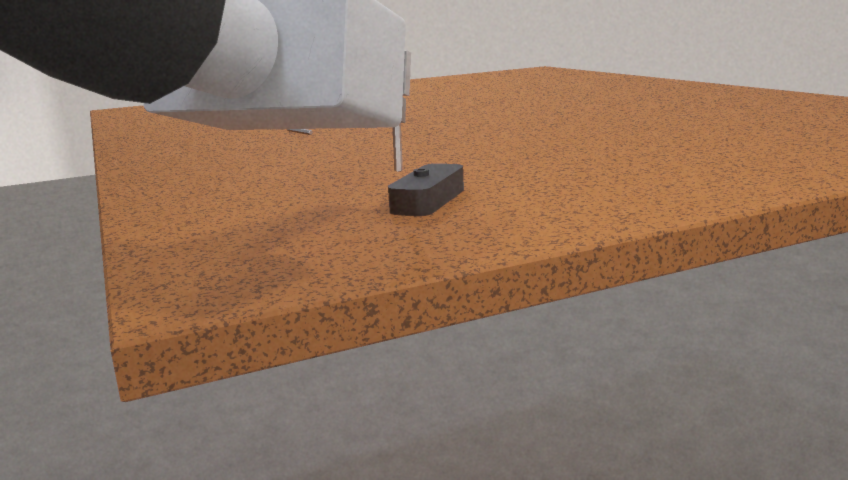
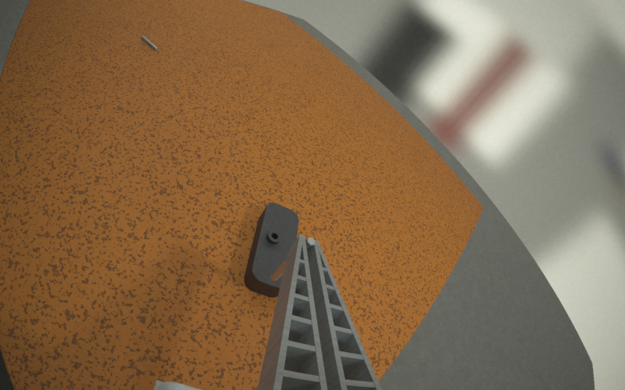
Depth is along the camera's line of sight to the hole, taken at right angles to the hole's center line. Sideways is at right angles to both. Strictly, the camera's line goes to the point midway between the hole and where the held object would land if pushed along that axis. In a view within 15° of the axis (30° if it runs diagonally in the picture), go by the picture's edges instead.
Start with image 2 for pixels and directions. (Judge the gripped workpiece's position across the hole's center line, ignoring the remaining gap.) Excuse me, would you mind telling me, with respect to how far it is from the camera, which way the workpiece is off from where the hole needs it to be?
Too near the camera
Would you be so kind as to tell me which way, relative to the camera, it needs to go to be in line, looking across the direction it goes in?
Away from the camera
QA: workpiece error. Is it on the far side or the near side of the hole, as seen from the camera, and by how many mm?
Near side, 38.2 mm
